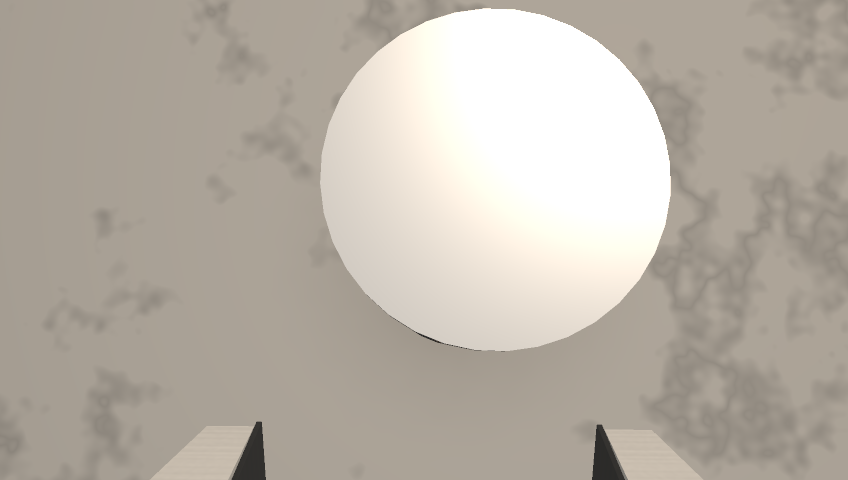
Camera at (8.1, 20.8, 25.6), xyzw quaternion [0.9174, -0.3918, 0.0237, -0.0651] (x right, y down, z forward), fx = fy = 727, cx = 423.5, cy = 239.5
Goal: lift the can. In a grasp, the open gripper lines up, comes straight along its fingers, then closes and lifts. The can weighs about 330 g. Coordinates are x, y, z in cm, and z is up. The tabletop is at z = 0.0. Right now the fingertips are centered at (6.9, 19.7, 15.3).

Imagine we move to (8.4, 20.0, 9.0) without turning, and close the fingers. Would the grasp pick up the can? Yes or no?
No

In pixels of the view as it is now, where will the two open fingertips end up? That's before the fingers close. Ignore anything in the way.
(363, 355) and (563, 356)

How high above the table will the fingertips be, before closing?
9.0 cm

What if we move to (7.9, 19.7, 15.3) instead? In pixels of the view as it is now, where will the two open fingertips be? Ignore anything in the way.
(316, 400) and (642, 403)

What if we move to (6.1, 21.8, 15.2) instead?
(117, 393) and (437, 396)
